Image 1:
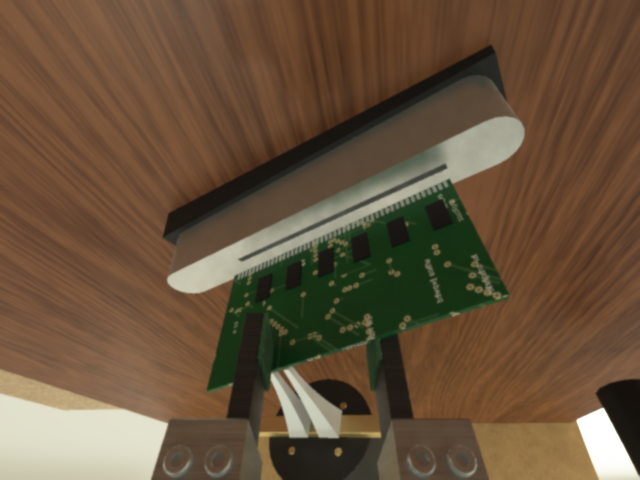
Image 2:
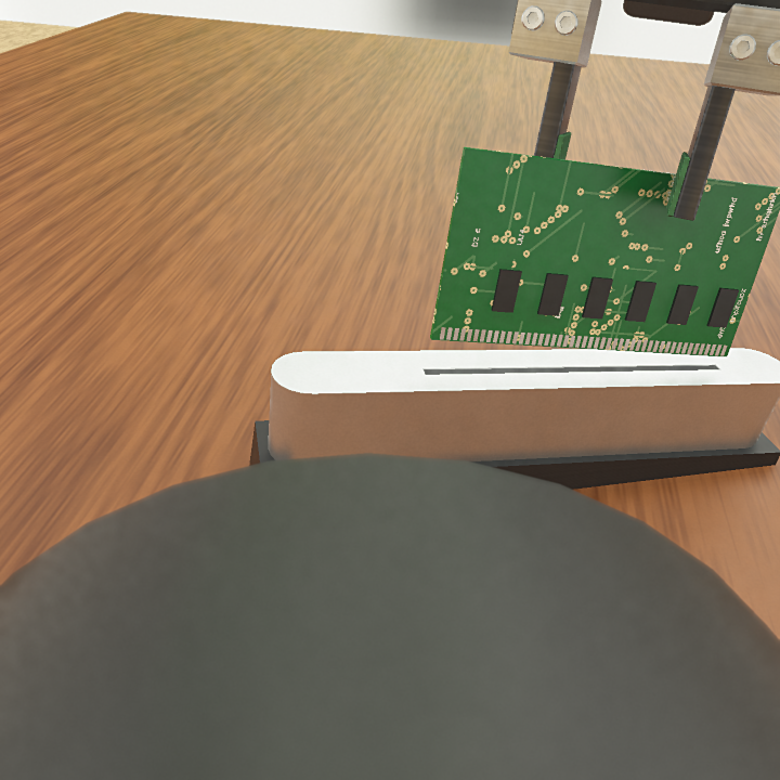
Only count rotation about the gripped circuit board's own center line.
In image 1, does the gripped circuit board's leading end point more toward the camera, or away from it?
away

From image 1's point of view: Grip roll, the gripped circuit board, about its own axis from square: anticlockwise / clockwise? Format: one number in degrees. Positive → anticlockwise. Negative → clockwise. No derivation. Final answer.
31

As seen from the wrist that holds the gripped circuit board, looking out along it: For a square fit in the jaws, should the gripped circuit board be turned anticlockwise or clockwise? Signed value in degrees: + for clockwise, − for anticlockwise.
31

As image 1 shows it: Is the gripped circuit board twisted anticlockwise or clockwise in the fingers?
anticlockwise
